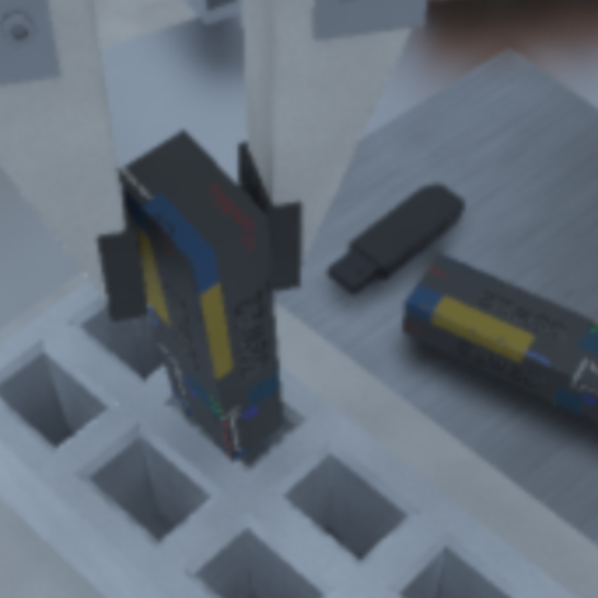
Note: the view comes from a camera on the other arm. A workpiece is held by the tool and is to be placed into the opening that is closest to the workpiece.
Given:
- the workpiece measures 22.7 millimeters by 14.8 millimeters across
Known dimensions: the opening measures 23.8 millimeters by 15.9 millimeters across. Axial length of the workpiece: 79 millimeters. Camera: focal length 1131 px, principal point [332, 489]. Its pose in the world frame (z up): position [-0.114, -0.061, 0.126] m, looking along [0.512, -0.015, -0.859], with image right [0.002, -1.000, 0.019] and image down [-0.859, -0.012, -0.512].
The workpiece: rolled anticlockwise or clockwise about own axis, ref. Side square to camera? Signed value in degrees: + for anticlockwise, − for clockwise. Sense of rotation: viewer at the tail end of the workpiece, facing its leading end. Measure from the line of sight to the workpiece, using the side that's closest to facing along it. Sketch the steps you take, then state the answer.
Across its leading end, its midline runs from [201, 427] to [253, 390]
Square to the camera, that would run from [195, 414] to [259, 403]
So it's rolled about 28° anticlockwise
Answer: 28

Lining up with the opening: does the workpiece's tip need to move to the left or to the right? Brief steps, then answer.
Leading end at [227, 409], opening at [235, 411]
Gap along the axis ≈ 3.4 mm
Pushed straight in, it lands at [228, 417]
Its miss has a component of 7.3 px to the left
Scale that way ≈ 4.34 px/mm
Offset = 7.3 / 4.34 = 1.7 mm
Answer: right

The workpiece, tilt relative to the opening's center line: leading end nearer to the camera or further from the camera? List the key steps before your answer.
Leading end at [227, 409]
50 mm back along its center line: [206, 289]
If it were straight, that would be at [212, 258]
The difference has a component of 28.5 px nearer to the camera
At about 4.02 px/mm, that's 28.5 / 4.02 = 7.1 mm
Its tail end leans asin(7.1 / 50) = 8° that way, so its leading end points further from the camera
Answer: further

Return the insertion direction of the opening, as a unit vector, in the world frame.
[0.00, 0.00, -1.00]

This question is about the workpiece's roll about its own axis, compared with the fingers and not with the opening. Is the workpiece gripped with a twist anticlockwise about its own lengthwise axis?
yes

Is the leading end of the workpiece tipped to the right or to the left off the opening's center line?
right

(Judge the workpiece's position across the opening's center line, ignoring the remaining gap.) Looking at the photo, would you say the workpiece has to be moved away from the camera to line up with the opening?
Yes

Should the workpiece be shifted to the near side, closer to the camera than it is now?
No

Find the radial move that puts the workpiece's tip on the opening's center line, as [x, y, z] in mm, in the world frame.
[1.8, -1.5, 0.0]

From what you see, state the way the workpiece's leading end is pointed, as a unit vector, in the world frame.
[0.14, -0.01, -0.99]

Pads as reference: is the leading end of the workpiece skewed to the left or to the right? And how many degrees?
right, 6°

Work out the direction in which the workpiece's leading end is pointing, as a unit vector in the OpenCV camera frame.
[0.00, 0.38, 0.92]
